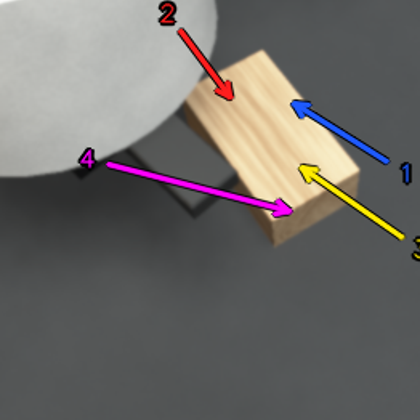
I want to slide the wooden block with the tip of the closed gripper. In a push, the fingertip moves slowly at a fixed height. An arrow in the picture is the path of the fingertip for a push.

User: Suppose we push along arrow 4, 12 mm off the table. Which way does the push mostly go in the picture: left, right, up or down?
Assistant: right

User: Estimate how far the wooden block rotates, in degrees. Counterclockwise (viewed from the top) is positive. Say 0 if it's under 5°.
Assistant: 27
